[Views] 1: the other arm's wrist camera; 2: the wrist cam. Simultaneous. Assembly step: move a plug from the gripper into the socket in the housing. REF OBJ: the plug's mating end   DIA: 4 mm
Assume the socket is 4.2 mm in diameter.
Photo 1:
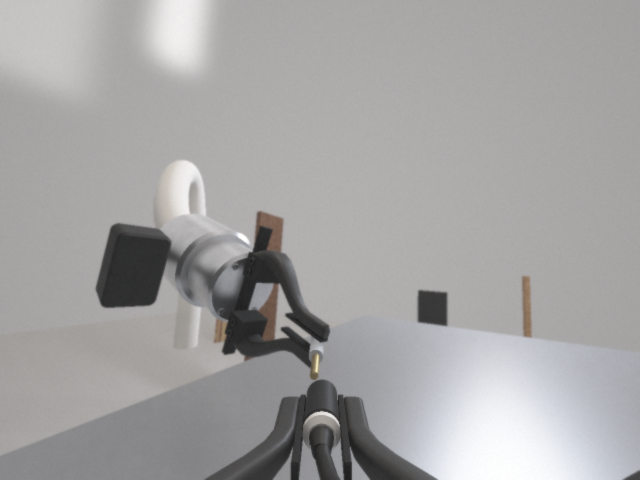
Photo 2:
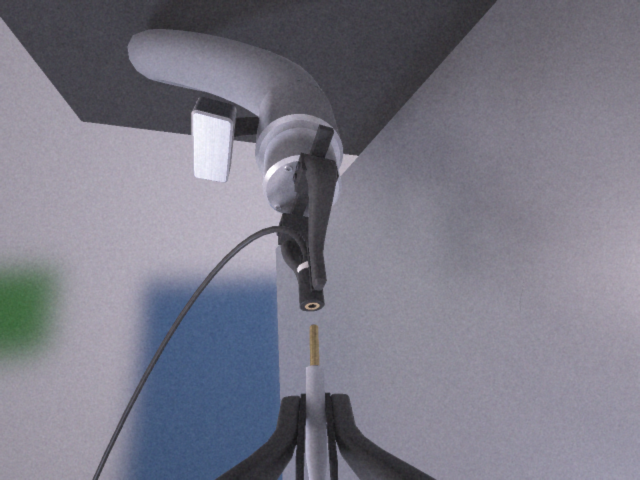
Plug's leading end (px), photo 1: [314, 376]
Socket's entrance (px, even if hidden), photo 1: [321, 394]
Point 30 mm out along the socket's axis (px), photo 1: [322, 360]
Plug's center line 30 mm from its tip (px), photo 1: [316, 346]
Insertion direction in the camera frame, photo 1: [0.00, 0.00, -1.00]
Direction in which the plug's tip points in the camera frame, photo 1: [-0.02, 0.06, -1.00]
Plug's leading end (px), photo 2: [313, 325]
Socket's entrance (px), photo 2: [312, 306]
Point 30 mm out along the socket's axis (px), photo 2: [318, 371]
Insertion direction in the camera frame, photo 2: [-0.11, -0.75, 0.65]
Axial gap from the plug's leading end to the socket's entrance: 11.5 mm
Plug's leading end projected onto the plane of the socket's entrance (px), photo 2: [311, 302]
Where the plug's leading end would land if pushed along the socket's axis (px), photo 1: [313, 391]

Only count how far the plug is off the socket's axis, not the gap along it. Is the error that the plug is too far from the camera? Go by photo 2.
No

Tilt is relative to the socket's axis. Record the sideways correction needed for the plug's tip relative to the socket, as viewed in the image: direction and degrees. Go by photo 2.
Left, 4°

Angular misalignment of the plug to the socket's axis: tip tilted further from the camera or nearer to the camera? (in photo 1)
Further
